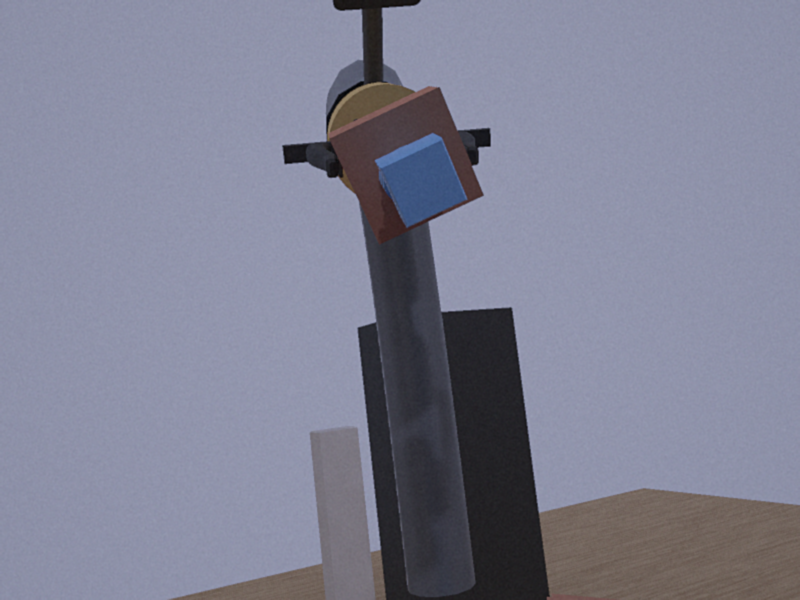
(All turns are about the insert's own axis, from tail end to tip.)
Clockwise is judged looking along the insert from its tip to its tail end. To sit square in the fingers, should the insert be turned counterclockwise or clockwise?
Clockwise
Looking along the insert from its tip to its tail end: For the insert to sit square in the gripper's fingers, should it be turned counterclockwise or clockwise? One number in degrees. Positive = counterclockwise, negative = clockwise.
-20
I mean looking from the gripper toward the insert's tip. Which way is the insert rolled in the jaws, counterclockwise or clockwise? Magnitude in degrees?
Clockwise, 20°
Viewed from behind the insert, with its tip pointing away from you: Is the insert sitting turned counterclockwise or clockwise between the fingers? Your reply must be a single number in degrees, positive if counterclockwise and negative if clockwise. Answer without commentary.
-20
